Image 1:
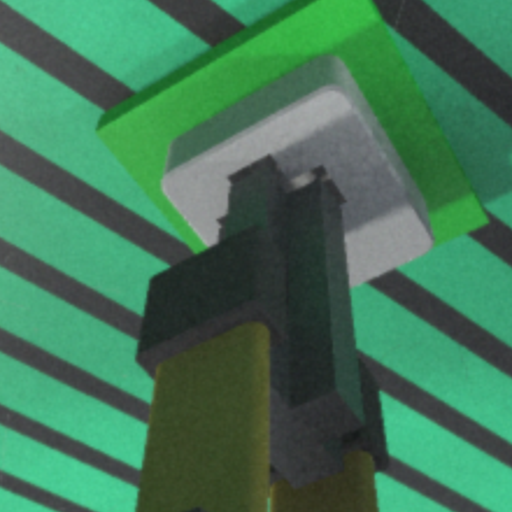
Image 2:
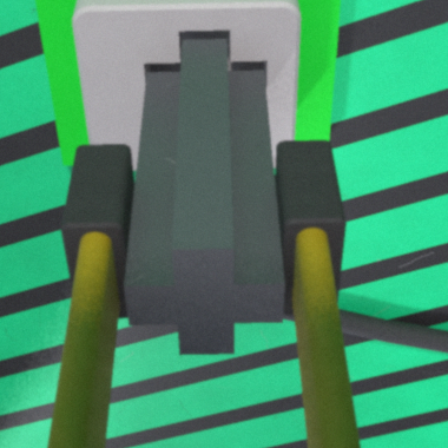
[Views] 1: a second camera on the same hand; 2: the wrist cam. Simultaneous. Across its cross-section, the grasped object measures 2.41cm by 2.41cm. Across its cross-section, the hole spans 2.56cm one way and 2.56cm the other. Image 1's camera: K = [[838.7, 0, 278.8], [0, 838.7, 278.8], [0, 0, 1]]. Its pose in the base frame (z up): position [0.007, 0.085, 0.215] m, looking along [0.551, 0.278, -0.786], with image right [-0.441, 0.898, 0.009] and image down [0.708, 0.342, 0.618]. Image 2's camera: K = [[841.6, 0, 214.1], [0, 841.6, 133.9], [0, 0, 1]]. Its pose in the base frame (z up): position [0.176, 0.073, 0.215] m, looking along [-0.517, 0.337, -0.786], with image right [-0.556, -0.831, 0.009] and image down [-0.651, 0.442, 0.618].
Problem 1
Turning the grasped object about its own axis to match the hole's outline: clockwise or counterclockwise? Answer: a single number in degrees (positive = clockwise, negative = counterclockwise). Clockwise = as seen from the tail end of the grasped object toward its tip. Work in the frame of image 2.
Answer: 0
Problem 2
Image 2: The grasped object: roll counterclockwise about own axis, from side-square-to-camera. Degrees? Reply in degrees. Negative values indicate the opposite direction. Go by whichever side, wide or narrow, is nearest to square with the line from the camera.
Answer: 2
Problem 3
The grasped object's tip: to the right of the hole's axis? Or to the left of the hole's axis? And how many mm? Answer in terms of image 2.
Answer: 0.0 mm
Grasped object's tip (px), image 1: (279, 219)
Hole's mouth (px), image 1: (280, 210)
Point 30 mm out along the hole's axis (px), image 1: (282, 303)
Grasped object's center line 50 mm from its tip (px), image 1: (280, 397)
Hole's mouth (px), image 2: (206, 82)
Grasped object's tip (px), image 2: (206, 89)
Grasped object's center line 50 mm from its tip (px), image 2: (205, 266)
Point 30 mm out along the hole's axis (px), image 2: (206, 176)
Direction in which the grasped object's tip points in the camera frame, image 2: [-0.01, -0.61, 0.79]
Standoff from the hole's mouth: 2.8 mm
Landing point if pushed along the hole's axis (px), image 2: (206, 81)
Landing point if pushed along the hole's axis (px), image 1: (279, 211)
